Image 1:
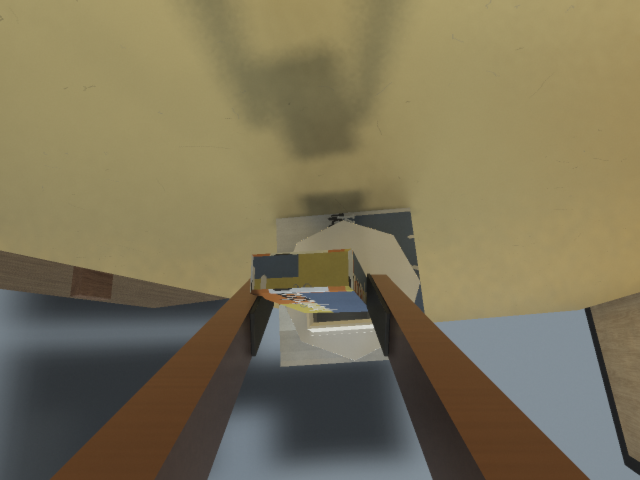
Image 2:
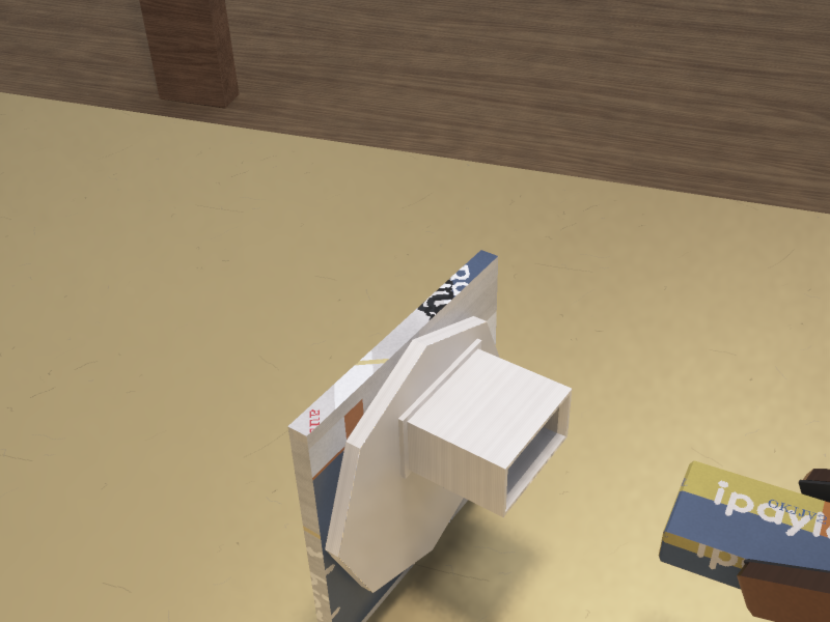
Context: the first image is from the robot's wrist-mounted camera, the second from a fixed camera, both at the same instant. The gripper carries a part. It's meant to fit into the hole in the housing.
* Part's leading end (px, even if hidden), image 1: (337, 299)
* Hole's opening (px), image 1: (341, 307)
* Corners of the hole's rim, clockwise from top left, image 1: (311, 297), (368, 293), (371, 318), (313, 322)
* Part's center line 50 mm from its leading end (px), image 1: (309, 278)
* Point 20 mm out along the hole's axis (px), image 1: (340, 302)
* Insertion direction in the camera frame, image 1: [0.07, 0.27, 0.96]
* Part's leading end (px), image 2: (674, 508)
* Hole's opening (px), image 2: (538, 451)
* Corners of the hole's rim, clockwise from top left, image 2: (565, 403), (562, 435), (509, 502), (511, 469)
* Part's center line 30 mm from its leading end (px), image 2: (790, 546)
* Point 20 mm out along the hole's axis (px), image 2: (601, 481)
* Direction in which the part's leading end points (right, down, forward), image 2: [-0.90, -0.26, 0.36]
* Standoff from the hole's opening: 40.7 mm
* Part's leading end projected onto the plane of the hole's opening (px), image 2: (540, 446)
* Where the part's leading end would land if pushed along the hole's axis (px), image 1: (339, 310)
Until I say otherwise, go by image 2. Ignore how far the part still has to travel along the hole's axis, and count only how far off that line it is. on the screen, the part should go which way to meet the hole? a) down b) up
a
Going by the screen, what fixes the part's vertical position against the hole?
Bring it lower
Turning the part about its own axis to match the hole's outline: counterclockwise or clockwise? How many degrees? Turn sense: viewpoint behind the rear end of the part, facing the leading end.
Counterclockwise, 4°
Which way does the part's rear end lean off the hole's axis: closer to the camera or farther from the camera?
Farther
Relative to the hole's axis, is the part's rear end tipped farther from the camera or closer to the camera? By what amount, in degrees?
Farther, 5°
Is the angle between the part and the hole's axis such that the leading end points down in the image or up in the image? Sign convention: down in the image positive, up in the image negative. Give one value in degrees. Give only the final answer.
7
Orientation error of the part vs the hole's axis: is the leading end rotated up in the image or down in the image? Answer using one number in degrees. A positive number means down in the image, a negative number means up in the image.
7
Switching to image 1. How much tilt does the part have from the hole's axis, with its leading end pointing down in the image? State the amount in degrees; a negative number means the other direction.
-1
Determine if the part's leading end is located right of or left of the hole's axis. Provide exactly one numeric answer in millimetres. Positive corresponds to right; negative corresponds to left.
-0.9
